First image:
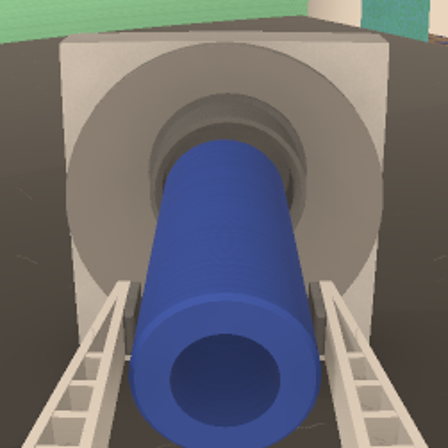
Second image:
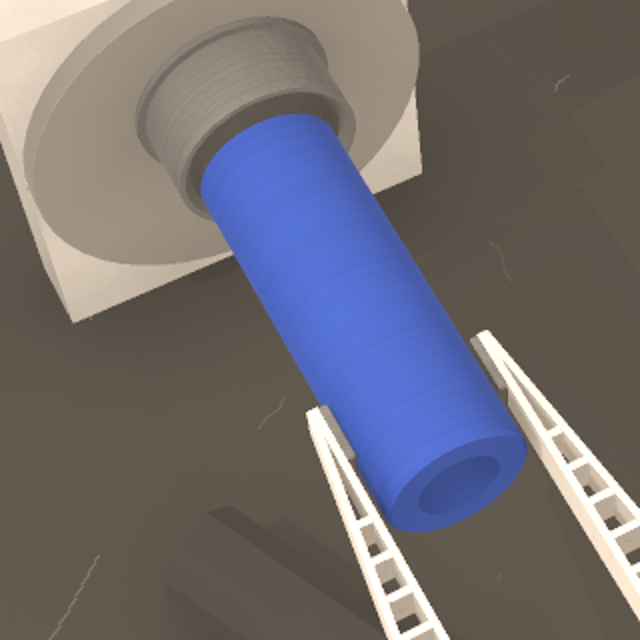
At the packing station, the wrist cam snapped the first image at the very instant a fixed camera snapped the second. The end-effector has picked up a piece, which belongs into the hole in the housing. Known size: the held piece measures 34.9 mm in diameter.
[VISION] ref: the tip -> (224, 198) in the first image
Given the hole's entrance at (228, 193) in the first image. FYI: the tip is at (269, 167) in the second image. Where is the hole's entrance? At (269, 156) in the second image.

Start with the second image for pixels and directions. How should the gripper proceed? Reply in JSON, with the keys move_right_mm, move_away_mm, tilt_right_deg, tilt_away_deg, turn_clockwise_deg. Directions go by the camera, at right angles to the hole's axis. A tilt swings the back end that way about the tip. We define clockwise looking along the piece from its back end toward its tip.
{"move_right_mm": 1.2, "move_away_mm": -0.4, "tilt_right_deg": 0, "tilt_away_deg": 0, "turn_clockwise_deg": 0}
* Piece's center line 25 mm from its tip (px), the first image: (224, 230)
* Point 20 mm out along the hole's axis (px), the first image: (228, 218)
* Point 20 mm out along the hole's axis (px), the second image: (305, 217)
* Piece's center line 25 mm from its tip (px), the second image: (314, 243)
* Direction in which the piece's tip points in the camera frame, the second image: [-0.50, -0.74, 0.45]
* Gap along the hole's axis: 2 mm
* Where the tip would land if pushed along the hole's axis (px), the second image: (265, 160)
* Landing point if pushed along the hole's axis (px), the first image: (224, 195)
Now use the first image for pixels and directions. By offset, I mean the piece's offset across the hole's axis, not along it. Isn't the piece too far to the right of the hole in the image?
No
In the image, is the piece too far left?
Yes
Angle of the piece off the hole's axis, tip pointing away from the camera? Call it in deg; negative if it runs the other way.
0.3
